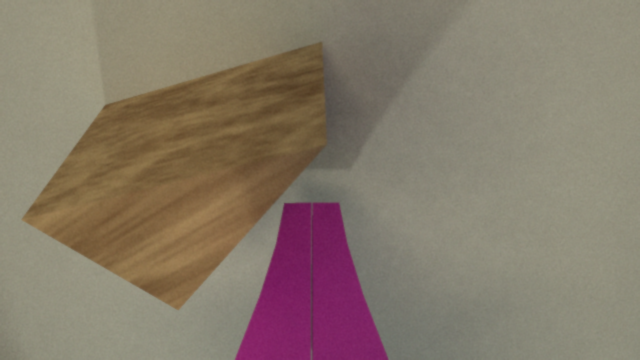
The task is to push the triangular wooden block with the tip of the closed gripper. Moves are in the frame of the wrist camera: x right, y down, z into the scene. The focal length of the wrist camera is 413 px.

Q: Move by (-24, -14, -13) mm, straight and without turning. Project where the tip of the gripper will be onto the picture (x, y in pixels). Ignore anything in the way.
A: (193, 163)

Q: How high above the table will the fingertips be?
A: 14 mm

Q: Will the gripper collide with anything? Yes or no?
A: Yes
